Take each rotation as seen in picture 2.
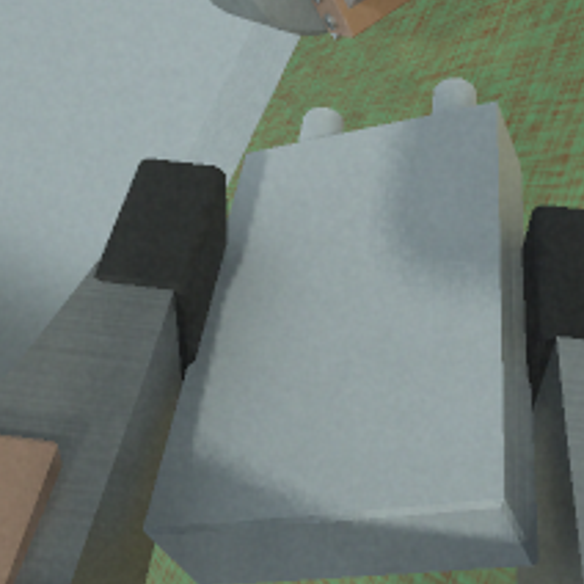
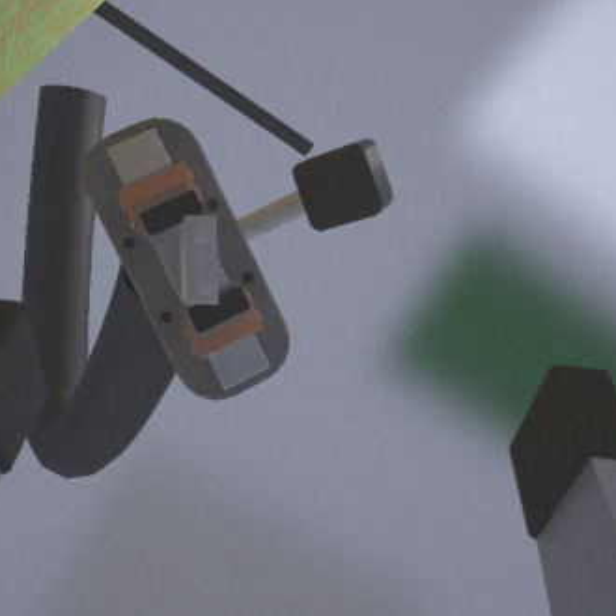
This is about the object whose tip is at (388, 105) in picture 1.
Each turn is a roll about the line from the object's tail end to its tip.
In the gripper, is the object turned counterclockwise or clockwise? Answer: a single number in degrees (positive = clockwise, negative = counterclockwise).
24
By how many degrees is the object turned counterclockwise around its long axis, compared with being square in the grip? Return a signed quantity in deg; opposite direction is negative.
-24
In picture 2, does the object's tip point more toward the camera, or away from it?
toward
